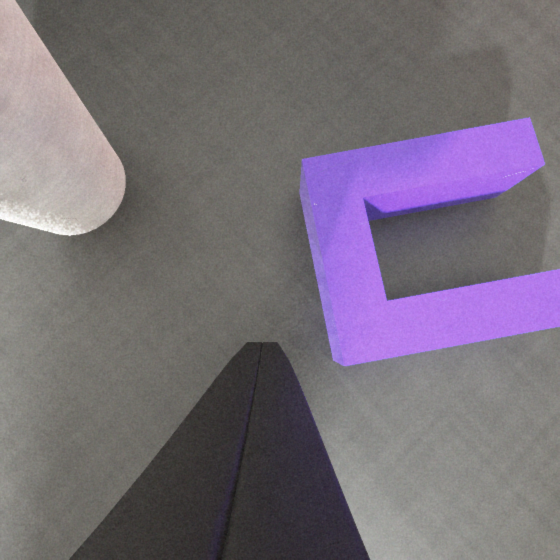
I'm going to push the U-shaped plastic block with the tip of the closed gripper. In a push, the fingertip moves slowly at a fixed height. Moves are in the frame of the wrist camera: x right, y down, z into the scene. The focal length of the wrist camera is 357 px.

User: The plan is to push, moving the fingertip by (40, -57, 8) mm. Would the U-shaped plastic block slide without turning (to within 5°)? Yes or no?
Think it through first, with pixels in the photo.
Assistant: The push goes from (262, 348) to (363, 202).
In the photo, it goes mostly up.
The center of mass is at (410, 249). Projected to the push's height, it's at (419, 242).
The push's line passes left of the center of mass.
Pushing up, left of the center of mass, turns it clockwise.
Answer: No

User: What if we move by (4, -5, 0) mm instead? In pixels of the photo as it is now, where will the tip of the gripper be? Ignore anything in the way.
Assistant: (272, 334)

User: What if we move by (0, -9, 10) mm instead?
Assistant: (264, 321)
